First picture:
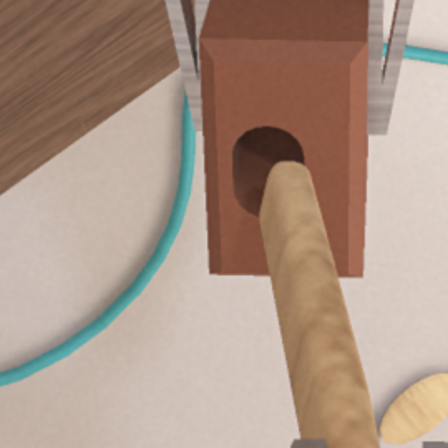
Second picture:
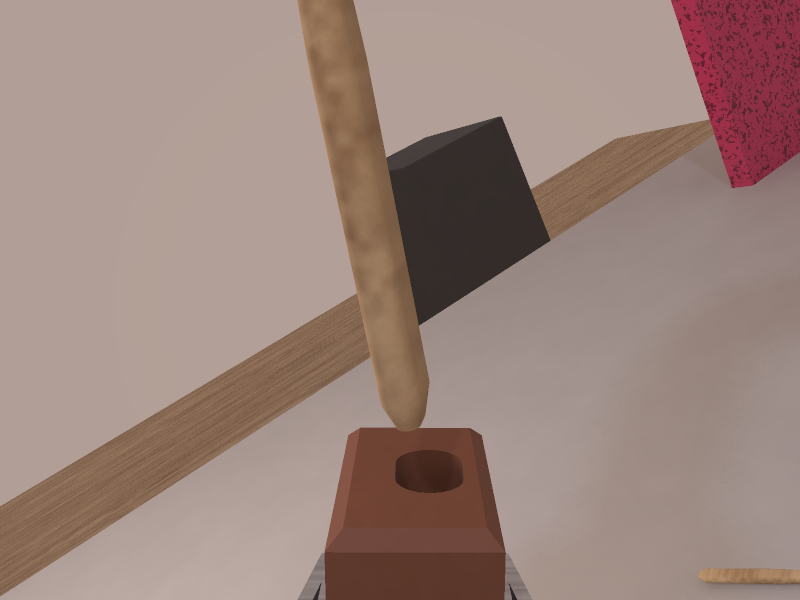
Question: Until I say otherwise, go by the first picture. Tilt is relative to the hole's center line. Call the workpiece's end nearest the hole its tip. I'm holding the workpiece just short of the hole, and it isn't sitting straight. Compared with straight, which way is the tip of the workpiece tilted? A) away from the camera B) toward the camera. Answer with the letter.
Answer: A
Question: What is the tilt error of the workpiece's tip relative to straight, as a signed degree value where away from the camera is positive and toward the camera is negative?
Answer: +5°
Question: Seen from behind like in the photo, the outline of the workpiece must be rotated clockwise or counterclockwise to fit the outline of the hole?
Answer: counterclockwise
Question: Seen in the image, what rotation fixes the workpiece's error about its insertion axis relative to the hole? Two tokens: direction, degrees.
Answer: anticlockwise 13
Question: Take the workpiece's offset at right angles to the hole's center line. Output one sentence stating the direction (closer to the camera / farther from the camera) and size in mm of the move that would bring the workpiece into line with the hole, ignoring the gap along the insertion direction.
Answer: Move it 4.3 mm farther from the camera.
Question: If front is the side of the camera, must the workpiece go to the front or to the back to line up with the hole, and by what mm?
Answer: To the back, 4.3 mm.
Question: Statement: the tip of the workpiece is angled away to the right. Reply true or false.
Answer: false
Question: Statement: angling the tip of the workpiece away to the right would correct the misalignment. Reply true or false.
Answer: true
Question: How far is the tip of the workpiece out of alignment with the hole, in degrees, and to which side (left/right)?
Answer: 10 degrees, left
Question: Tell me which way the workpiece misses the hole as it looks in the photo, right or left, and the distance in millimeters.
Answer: Right, 1.8 millimeters
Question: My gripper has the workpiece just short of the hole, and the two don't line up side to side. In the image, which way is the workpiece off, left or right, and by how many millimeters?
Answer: Right, 1.8 mm
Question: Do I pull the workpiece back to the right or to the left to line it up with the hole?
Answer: left
